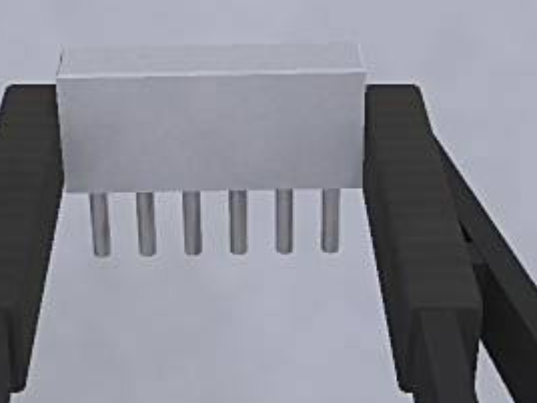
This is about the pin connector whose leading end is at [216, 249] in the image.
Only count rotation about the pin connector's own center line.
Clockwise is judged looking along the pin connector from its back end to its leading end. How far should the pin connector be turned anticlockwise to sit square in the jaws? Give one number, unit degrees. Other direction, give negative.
0
